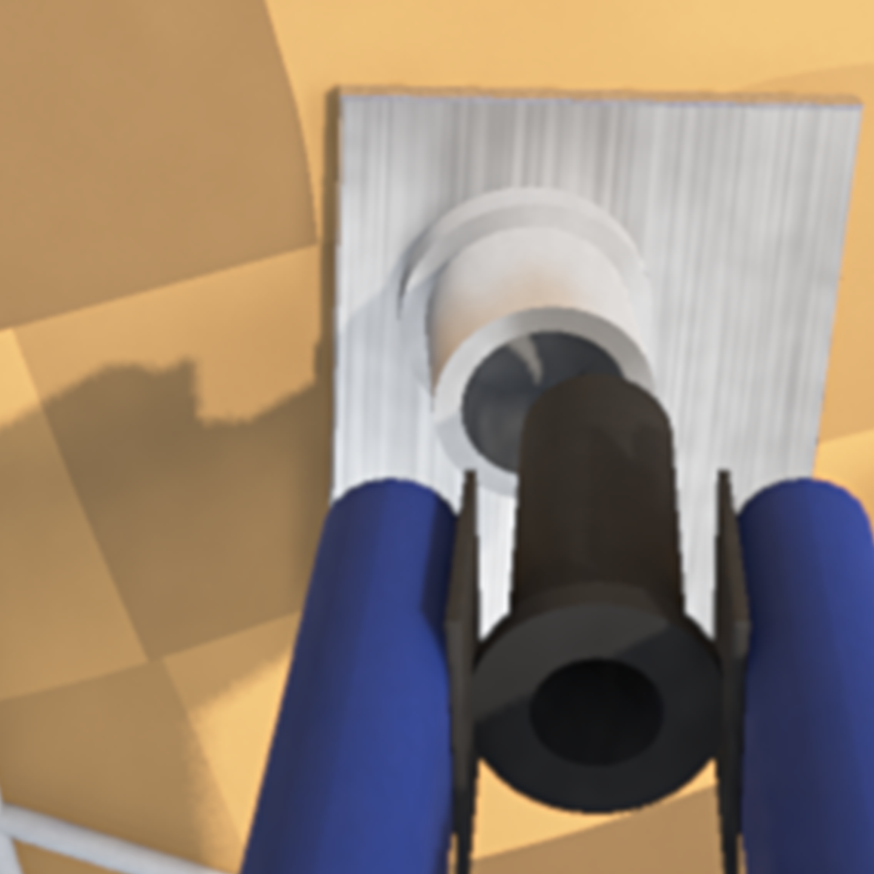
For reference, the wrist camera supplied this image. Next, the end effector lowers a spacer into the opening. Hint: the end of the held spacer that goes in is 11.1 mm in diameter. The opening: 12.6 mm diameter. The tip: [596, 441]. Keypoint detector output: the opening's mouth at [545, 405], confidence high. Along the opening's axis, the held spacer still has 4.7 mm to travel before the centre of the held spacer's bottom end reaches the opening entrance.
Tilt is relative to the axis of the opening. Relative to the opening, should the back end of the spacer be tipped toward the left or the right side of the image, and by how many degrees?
Toward the right side, 8 degrees
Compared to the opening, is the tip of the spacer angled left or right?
Right.
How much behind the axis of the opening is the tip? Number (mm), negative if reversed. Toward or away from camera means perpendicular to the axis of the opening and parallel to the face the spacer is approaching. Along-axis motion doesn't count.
1
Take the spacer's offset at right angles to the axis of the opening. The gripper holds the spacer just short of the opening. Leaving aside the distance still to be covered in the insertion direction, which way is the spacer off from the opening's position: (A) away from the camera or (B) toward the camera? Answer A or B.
A
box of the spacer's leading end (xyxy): [520, 374, 673, 506]
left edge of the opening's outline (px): [462, 425]
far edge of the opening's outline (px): [562, 475]
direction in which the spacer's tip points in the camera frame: [0.00, -0.37, 0.93]
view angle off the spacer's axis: 32 deg
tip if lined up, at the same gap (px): [552, 439]
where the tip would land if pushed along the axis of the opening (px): [588, 407]
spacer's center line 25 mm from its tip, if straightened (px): [654, 670]
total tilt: 8 deg
